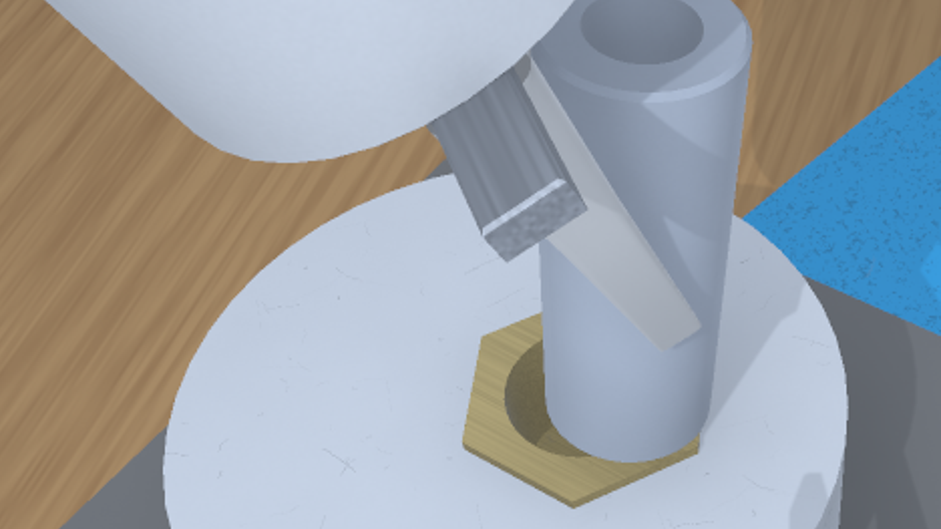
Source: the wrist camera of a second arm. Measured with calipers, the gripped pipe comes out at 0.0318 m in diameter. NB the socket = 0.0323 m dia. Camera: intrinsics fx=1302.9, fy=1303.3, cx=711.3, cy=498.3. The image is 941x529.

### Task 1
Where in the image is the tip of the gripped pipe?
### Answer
[628, 396]

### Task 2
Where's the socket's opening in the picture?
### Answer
[586, 389]

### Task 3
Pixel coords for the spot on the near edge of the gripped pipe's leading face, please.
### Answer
[641, 461]

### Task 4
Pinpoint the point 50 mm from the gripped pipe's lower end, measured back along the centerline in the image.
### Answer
[635, 196]

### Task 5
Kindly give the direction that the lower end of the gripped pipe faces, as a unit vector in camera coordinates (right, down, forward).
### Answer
[-0.08, 0.58, 0.81]

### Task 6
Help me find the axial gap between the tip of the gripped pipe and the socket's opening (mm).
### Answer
3 mm

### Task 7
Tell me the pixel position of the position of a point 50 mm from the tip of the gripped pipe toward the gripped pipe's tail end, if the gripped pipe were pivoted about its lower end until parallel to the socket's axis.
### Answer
[599, 207]

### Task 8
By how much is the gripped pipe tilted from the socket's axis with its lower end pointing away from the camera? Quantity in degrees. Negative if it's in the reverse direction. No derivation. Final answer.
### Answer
-1.8

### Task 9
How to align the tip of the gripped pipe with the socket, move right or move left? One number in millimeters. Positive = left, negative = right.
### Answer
8

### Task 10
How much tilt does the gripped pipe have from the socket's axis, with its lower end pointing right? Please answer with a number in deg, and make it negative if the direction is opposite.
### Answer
-7.1

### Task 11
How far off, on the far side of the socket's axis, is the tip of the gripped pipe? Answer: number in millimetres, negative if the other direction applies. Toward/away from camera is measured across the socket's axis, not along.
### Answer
-6
